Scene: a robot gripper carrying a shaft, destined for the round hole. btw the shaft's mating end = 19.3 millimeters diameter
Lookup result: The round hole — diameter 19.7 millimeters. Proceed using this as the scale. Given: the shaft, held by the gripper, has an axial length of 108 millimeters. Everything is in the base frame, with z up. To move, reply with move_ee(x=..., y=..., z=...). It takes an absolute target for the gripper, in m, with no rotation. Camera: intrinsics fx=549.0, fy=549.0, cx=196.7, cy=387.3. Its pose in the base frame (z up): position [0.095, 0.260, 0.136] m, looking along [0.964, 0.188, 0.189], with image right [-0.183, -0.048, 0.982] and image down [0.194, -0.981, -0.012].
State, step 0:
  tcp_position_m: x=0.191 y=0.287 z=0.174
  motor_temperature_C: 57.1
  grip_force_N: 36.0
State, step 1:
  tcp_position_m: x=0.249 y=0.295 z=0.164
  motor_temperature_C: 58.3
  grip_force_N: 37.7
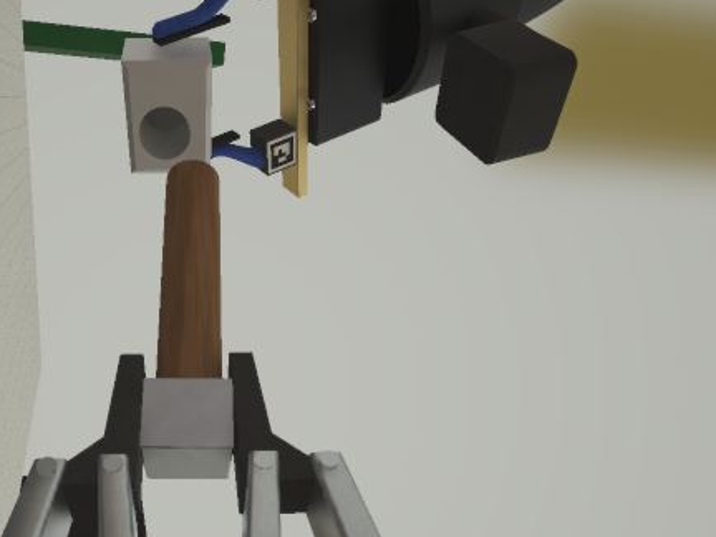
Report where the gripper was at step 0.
x=0.191 y=0.287 z=0.174
